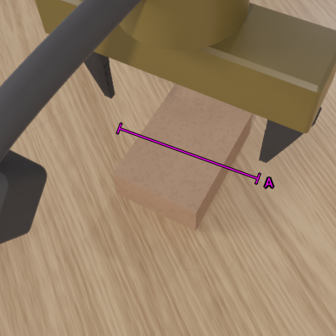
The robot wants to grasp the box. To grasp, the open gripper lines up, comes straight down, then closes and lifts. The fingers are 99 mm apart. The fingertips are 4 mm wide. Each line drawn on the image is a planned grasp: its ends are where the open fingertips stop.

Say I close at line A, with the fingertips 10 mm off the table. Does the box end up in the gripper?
Yes
